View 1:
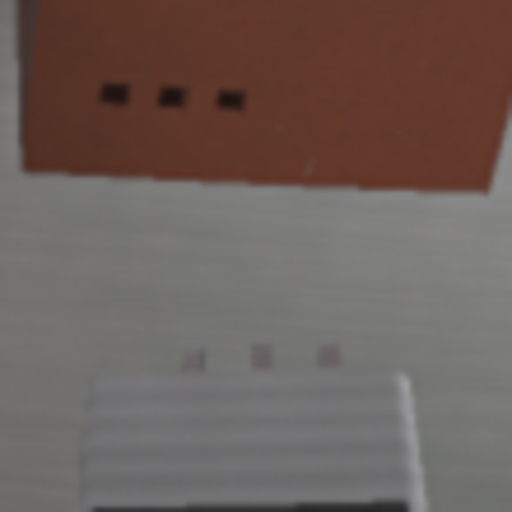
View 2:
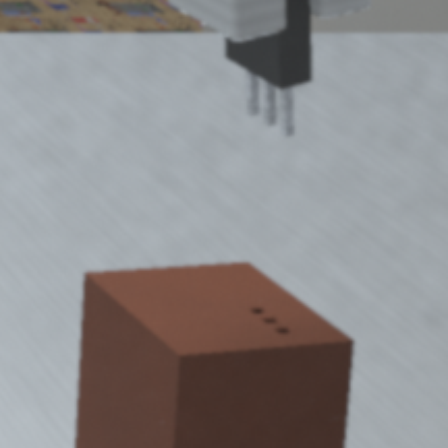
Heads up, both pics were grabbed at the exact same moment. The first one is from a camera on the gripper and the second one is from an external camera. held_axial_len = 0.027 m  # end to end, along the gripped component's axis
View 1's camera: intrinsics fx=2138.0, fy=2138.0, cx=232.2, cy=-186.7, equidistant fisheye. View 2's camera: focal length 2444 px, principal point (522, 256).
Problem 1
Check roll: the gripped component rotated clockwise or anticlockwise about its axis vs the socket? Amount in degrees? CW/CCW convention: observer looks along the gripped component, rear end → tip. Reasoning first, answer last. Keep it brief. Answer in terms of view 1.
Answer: Across its tip, its midline runs from (183, 355) to (339, 351)
Matched to the socket, that would run from (183, 345) to (338, 361)
So it's rolled about 9° anticlockwise
=> anticlockwise, 9°
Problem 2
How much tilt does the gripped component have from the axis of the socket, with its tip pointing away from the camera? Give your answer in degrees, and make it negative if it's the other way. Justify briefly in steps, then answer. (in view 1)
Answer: Tip at (261, 353)
10 mm back along its center line: (264, 431)
If it were straight, that would be at (276, 449)
The difference has a component of 17.6 px nearer to the camera
At about 9.49 px/mm, that's 17.6 / 9.49 = 1.9 mm
Its rear end leans asin(1.9 / 10) = 11° that way, so its tip points further from the camera
=> 11
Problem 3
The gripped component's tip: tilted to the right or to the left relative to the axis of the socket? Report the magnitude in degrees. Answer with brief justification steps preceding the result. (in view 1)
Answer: Tip at (261, 353)
10 mm back along its center line: (264, 431)
If it were straight, that would be at (276, 449)
The difference has a component of 10.1 px to the left
At about 14.11 px/mm, that's 10.1 / 14.11 = 0.7 mm
Its rear end leans asin(0.7 / 10) = 4° that way, so its tip points to the right
=> right, 4°
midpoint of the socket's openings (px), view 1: (172, 99)
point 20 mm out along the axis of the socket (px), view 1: (191, 251)
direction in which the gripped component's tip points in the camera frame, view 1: [-0.01, -0.33, 0.94]
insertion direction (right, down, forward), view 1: [-0.10, -0.49, 0.86]
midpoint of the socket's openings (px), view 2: (271, 320)
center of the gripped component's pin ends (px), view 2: (270, 123)
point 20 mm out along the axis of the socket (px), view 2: (280, 204)
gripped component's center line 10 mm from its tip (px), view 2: (268, 66)
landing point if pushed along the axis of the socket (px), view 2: (256, 312)
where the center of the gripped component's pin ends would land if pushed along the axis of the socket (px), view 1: (220, 94)
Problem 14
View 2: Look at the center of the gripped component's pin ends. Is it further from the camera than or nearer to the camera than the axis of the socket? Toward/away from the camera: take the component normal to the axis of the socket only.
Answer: further
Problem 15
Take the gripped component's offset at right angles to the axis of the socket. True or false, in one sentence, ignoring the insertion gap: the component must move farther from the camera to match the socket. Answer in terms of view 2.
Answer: False, it must not move farther from the camera.
